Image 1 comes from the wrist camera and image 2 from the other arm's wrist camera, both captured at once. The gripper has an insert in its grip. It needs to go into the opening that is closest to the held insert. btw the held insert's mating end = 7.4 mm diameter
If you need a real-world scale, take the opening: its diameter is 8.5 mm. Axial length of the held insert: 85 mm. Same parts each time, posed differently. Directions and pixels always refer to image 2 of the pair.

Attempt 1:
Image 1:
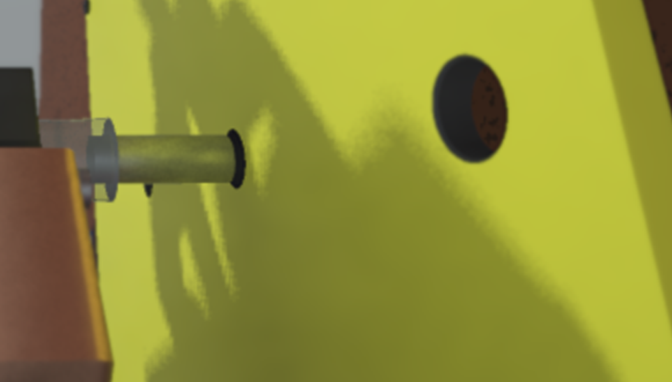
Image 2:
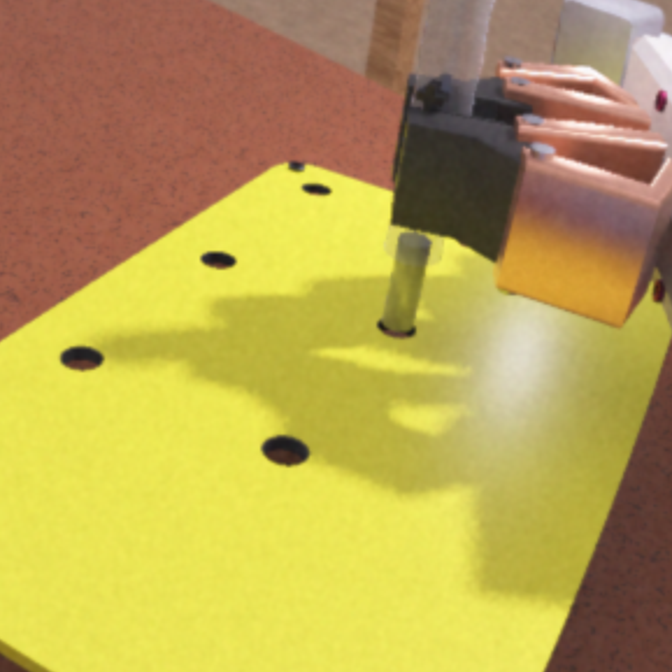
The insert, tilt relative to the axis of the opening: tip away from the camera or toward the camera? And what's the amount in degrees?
0 degrees

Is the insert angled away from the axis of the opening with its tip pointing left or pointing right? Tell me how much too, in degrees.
0 degrees
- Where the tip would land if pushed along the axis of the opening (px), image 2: (396, 327)

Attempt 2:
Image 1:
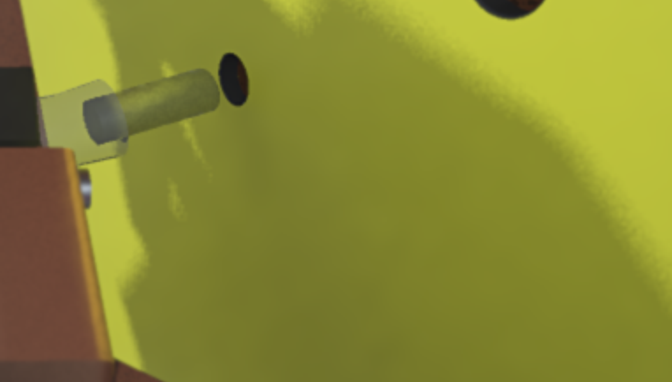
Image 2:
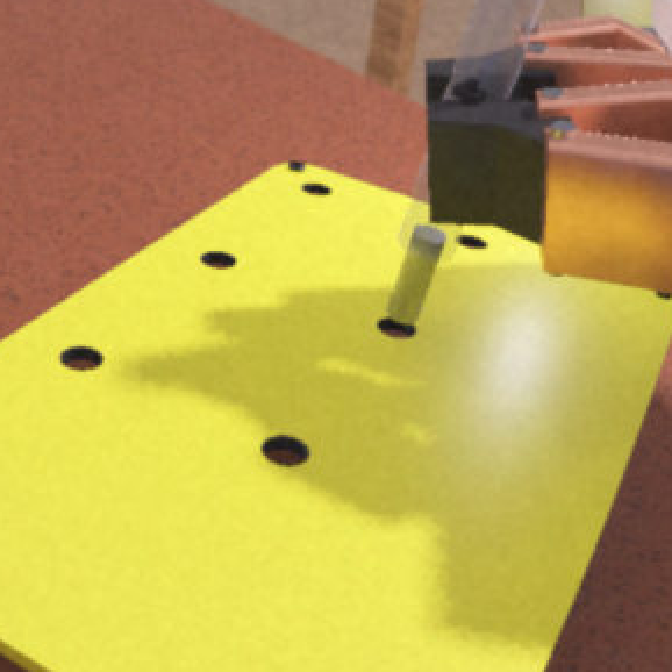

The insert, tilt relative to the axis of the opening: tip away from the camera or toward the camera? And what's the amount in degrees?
2 degrees away

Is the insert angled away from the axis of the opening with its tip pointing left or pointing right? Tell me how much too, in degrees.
7 degrees left
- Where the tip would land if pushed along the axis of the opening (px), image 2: (398, 330)

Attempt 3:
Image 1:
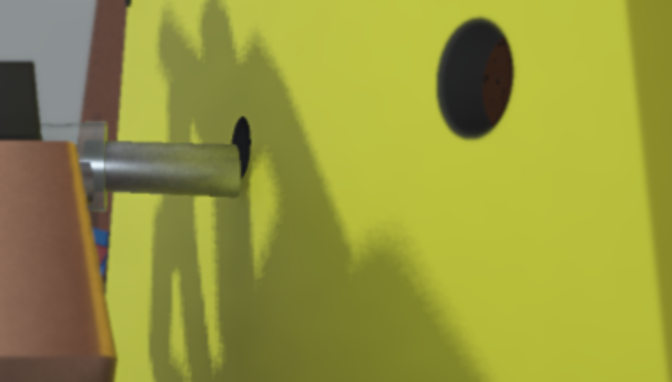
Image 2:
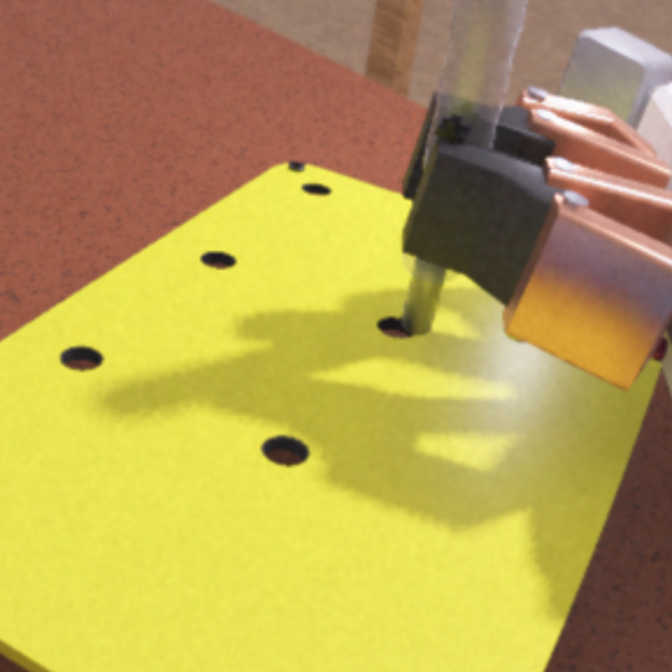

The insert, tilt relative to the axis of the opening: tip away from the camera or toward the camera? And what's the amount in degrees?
12 degrees away
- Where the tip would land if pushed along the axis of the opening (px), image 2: (415, 328)

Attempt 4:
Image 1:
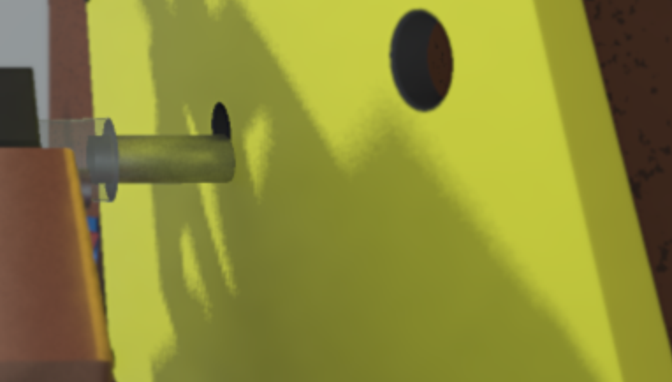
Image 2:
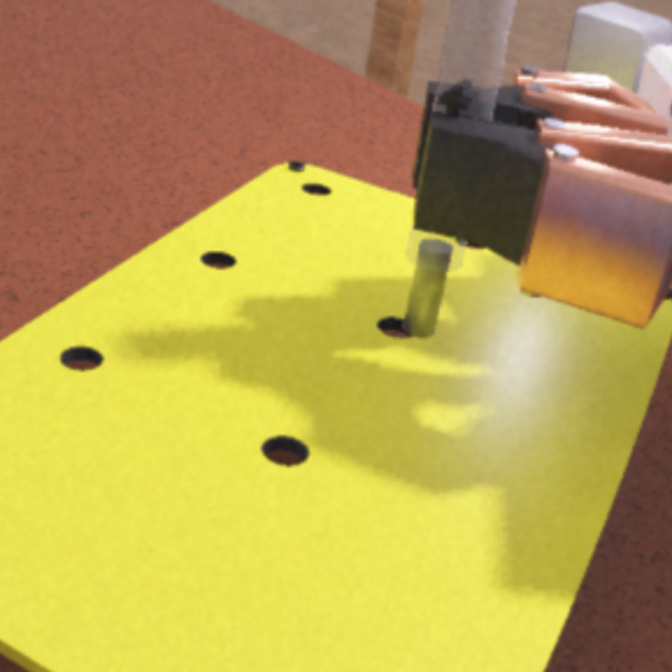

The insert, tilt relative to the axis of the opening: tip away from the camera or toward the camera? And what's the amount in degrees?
1 degree toward

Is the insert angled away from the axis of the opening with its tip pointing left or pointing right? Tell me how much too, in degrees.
1 degree right
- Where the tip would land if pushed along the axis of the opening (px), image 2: (418, 330)

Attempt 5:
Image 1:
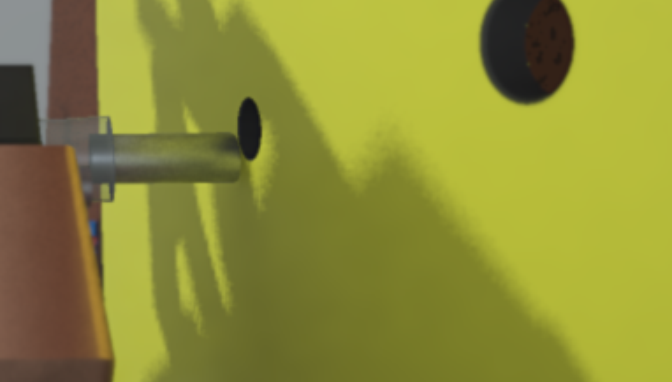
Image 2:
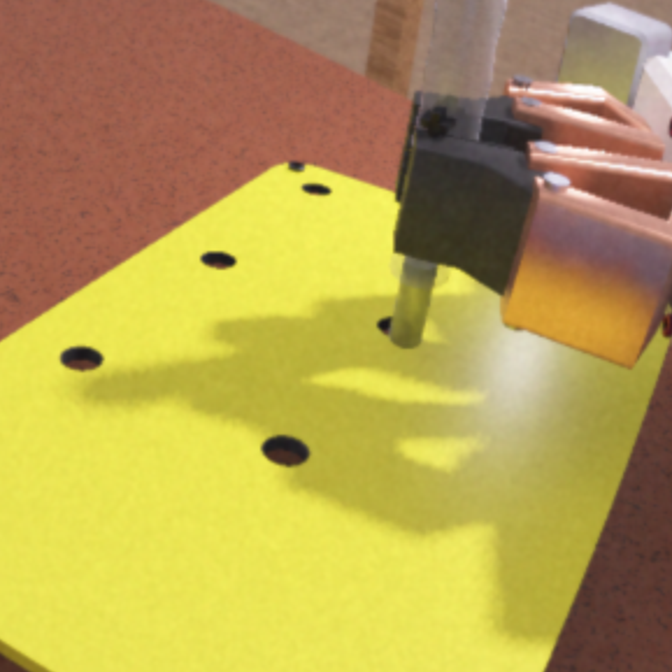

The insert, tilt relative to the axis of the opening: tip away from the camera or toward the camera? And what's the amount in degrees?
6 degrees away

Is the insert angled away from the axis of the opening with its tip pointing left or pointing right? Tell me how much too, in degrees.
0 degrees
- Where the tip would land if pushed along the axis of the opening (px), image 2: (404, 342)

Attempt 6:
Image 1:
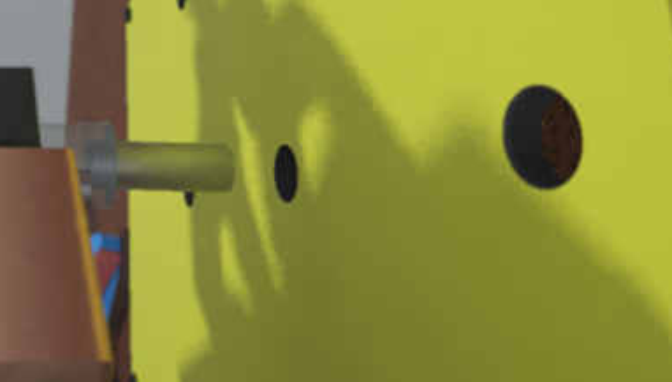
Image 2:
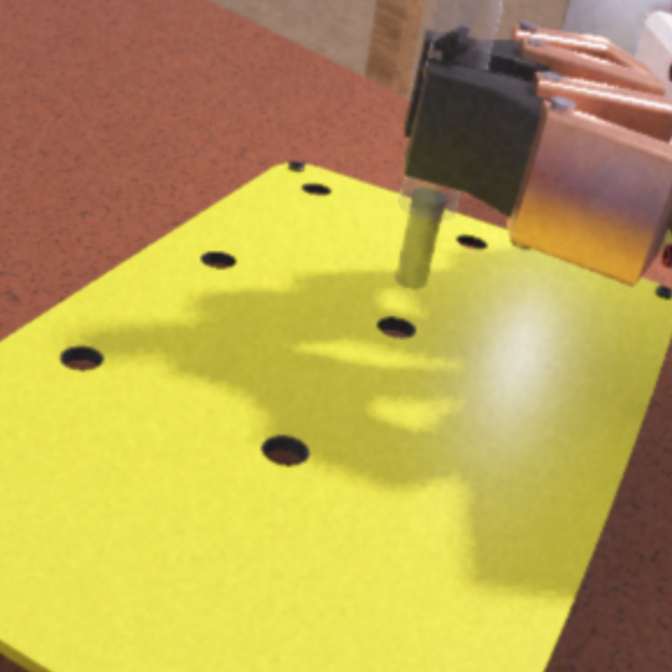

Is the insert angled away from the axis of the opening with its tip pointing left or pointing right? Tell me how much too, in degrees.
1 degree left
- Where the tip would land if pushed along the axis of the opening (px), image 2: (402, 320)
